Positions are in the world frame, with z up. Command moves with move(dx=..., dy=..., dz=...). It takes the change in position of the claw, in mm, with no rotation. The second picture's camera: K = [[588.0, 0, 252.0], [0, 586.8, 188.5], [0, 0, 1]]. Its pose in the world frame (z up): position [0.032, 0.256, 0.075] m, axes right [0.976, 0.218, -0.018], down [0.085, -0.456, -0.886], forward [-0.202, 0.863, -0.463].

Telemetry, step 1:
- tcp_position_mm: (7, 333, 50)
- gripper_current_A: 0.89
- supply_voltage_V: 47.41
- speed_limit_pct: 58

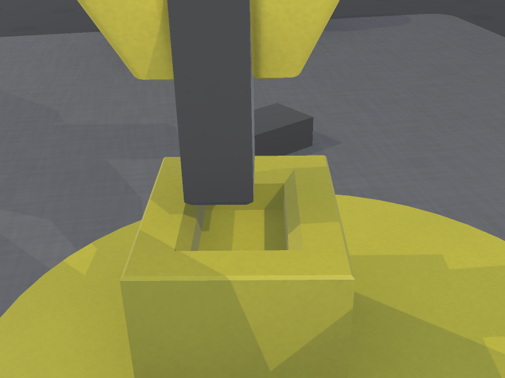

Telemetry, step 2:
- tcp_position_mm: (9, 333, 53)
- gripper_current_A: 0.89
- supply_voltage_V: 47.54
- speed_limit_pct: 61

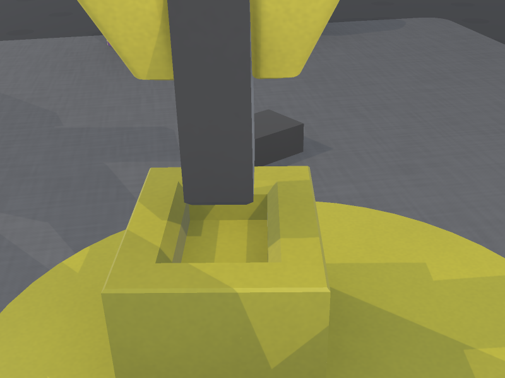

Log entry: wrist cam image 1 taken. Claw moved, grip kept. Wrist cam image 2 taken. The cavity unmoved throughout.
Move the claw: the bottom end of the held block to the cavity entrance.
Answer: move(dx=0, dy=-2, dz=-5)
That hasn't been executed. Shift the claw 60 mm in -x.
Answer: move(dx=-60, dy=0, dz=0)
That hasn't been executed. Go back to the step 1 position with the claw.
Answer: move(dx=-2, dy=0, dz=-3)
